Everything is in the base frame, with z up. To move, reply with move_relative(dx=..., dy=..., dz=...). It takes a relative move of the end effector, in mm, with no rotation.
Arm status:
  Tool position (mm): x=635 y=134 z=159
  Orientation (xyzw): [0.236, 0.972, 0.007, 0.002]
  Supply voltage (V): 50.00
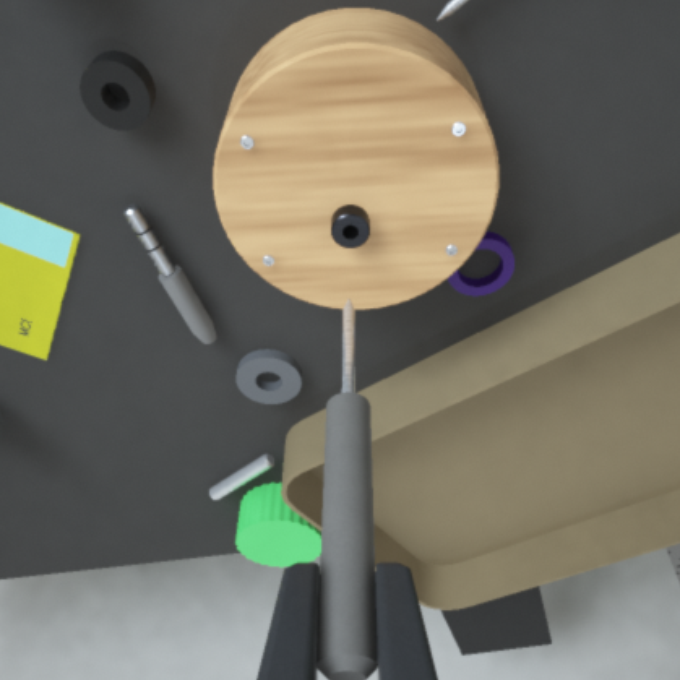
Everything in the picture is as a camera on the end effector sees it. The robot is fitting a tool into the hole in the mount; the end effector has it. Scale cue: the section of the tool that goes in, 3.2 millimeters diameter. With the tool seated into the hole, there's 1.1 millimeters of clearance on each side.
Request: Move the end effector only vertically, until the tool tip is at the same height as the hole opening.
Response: move_relative(dx=0, dy=0, dz=-34)

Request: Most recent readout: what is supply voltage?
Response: 50.00 V
